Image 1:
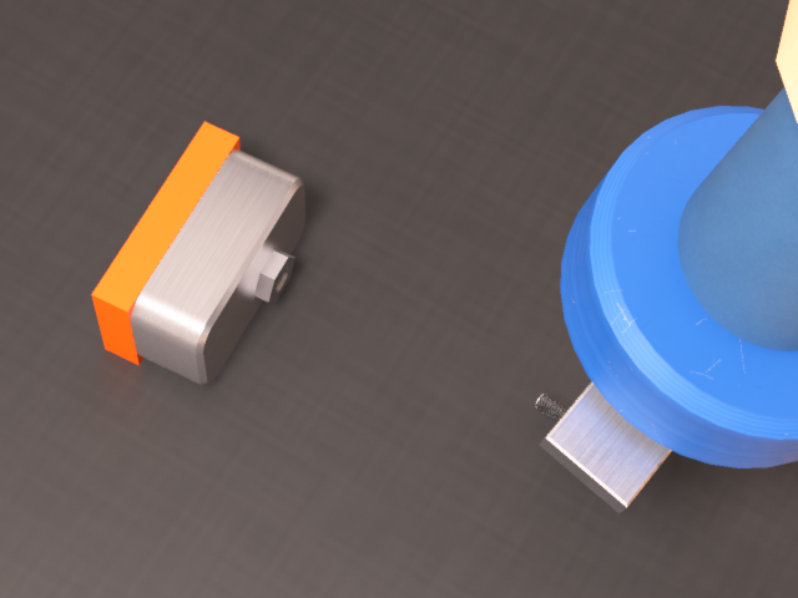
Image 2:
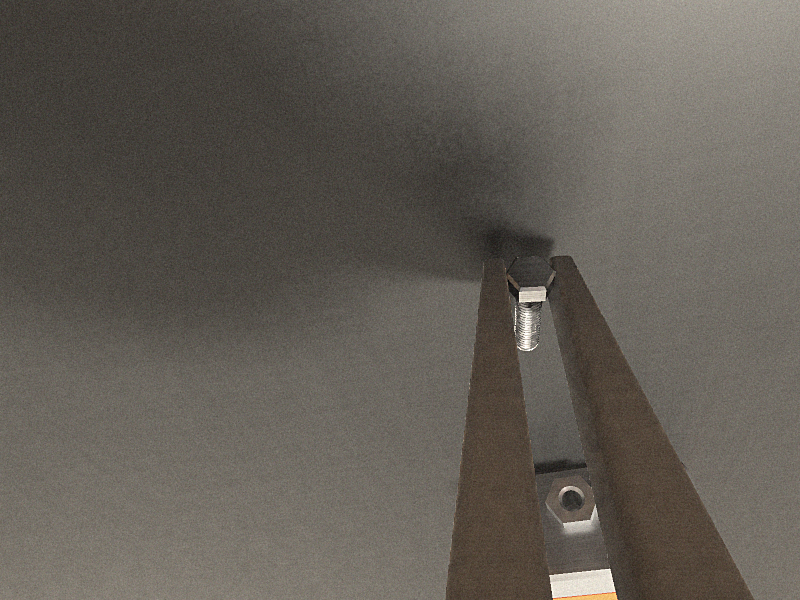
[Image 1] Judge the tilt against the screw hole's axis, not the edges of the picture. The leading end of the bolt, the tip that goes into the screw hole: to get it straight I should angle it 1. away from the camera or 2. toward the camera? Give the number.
2

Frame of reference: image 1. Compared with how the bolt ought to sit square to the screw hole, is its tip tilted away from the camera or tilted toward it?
Away from the camera

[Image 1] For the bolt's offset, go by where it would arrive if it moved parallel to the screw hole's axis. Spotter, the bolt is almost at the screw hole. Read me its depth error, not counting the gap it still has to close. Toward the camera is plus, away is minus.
-5.4 mm

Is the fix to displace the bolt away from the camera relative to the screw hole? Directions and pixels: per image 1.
No

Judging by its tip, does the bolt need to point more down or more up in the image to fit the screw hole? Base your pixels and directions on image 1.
down

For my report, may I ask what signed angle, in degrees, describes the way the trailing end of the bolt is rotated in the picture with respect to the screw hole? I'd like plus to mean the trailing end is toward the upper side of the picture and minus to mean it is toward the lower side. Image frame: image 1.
-7°

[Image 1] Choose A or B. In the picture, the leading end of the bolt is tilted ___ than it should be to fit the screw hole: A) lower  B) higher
B
